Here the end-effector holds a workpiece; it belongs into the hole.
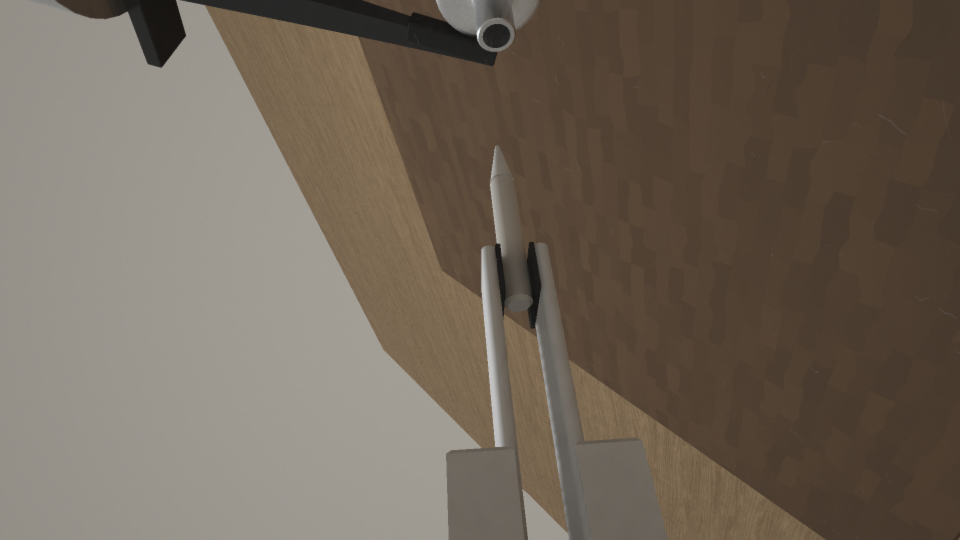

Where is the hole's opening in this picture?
(496, 36)

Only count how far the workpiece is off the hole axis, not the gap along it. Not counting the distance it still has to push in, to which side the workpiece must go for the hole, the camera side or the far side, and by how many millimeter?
To the camera side, 33.6 mm.

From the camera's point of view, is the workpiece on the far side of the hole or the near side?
The far side

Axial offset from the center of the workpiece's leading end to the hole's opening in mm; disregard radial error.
11.5 mm

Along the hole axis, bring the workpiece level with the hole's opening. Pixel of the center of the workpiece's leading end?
(494, 122)

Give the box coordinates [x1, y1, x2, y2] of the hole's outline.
[482, 23, 510, 48]

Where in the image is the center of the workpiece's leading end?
(497, 147)

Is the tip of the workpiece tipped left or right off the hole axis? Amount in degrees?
1° left

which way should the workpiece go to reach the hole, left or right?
right

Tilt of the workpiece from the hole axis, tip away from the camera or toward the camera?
away

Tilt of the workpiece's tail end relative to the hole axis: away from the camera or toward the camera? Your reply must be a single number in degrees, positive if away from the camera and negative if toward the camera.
-8

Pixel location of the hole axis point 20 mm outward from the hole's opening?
(503, 83)

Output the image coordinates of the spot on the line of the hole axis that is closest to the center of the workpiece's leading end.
(500, 62)

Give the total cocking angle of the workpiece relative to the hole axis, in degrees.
8
